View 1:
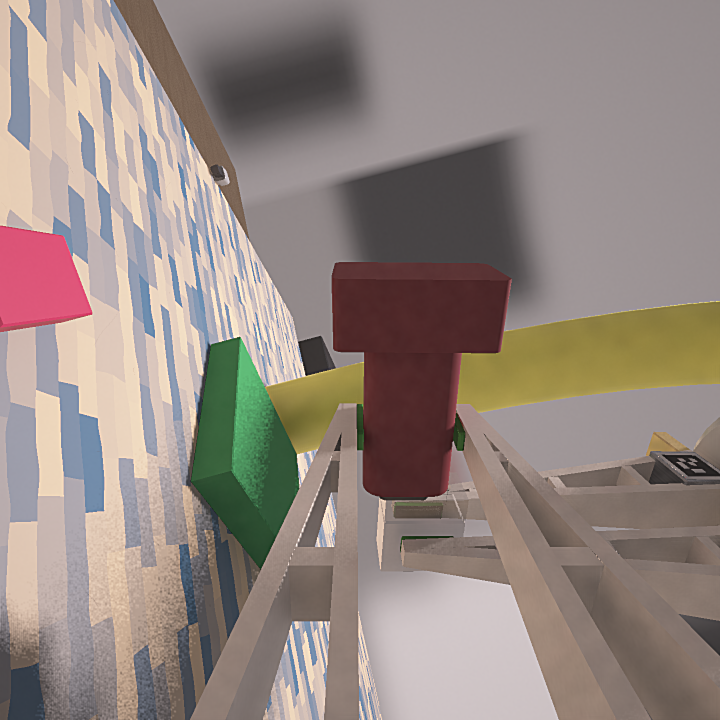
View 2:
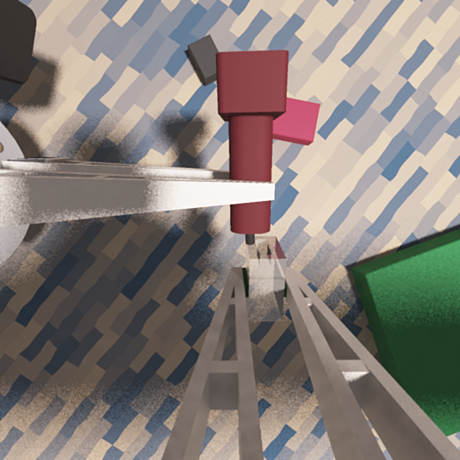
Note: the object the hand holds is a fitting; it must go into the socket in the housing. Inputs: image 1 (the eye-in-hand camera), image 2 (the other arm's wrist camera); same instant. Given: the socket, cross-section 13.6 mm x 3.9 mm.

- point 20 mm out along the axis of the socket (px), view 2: (266, 191)
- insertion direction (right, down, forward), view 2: [0.00, 0.95, 0.32]
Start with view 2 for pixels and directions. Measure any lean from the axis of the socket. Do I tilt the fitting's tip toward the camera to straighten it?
No.
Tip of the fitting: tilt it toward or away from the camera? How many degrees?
Away, 2°
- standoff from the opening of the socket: 0.3 mm
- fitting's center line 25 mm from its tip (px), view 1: (408, 410)
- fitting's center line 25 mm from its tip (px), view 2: (250, 172)
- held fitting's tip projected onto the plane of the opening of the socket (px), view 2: (249, 240)
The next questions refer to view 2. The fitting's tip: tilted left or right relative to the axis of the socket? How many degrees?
1° right
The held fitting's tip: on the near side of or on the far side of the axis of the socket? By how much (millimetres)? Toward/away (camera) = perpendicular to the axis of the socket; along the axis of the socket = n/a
5.6 mm to the far side
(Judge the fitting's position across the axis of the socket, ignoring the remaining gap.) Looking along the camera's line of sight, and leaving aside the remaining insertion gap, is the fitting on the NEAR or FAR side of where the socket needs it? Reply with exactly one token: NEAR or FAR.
FAR
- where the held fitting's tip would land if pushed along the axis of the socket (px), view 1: (403, 497)
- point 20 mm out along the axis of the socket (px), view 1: (430, 420)
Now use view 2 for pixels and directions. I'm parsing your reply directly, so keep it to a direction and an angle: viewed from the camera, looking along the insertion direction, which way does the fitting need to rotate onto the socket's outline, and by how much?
counterclockwise 3°
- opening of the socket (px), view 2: (264, 246)
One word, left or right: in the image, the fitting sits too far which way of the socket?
left
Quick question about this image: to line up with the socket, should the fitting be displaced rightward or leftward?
It should be displaced rightward.
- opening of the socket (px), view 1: (423, 485)
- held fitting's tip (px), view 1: (403, 496)
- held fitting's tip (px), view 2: (249, 239)
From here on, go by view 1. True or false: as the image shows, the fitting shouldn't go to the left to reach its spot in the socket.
True
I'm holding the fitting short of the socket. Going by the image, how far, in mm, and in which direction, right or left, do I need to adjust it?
4.9 mm, right
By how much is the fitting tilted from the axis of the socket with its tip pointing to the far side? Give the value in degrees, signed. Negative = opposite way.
1
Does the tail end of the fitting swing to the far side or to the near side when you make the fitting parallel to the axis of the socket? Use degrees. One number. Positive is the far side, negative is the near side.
1
